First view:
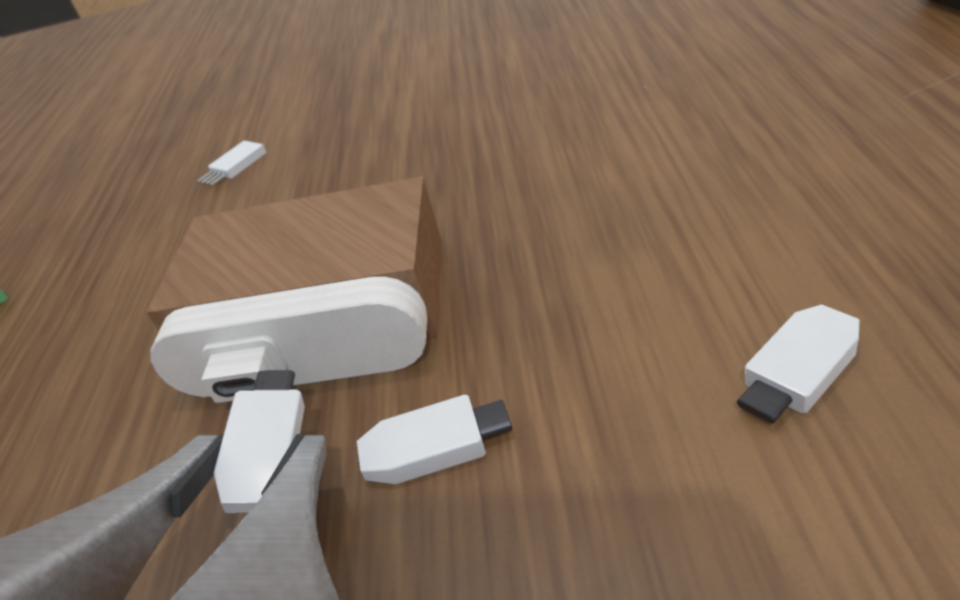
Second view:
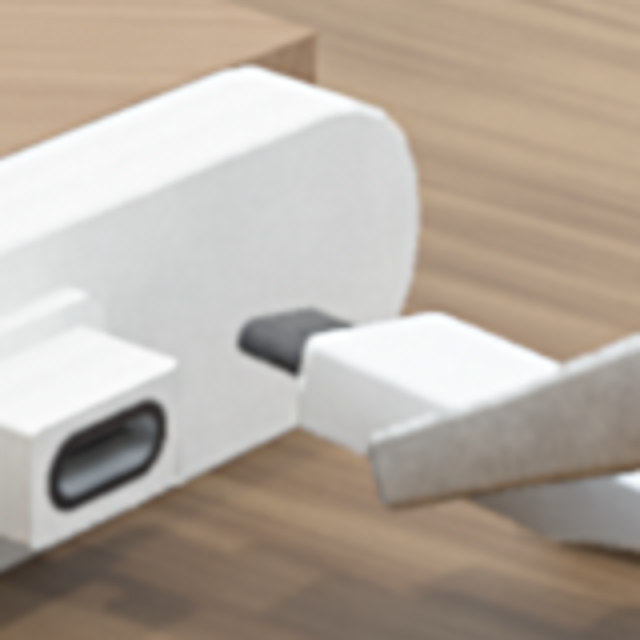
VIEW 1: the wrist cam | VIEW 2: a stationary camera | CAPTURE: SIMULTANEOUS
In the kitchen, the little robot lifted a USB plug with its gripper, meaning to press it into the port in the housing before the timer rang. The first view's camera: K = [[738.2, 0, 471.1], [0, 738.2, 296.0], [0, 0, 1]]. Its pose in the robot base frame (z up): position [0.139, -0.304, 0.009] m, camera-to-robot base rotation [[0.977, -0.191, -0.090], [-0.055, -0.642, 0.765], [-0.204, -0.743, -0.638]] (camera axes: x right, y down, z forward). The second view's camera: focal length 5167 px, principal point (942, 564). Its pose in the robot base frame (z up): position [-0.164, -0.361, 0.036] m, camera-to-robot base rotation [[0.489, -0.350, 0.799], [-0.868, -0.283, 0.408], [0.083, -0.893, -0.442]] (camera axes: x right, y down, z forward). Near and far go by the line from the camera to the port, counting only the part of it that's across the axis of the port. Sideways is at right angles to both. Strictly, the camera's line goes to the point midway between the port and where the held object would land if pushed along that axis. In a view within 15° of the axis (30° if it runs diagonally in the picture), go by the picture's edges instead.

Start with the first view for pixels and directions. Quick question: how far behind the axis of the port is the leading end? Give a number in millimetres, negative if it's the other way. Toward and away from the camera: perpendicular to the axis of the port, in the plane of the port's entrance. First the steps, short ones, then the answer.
The first view: leading end at (276, 373), port at (236, 387)
The second view: leading end at (274, 329), port at (107, 455)
Let g be the gap along the axis, d the offset away from the first view's camera, and s the offset to the right in the first view
s ≈ 7.5 mm
In the first view it looks -5.3 mm out along the axis: 0.77 g + 0.64 d - 0.02 s = -5.3
In the second view it looks -11.1 mm across the axis (down is positive): 1.0 d + 0.02 s = -11.1
Solving: g = 2.7 mm, d = -11.2 mm
Answer: -11.2

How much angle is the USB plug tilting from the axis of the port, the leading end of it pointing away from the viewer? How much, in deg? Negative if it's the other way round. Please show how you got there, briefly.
If it were straight, the USB plug would be seen about 48° from end-on
It's seen about 51° from end-on
Its tail end leans 51 - 48 = 3° away from the viewer, so its leading end points toward the viewer
Answer: -3

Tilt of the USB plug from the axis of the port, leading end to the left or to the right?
left

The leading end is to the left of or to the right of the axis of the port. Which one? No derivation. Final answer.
right

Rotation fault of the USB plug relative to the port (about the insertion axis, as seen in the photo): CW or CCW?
CW
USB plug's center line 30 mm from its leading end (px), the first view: (248, 494)
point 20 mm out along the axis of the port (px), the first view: (212, 458)
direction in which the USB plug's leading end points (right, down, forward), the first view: [-0.01, -0.70, 0.72]
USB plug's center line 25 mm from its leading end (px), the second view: (595, 468)
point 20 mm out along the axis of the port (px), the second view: (363, 553)
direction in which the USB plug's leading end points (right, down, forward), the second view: [-0.83, -0.36, 0.42]
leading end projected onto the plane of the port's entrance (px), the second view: (241, 316)
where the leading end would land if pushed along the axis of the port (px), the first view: (279, 364)

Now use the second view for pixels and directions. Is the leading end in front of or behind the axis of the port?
behind
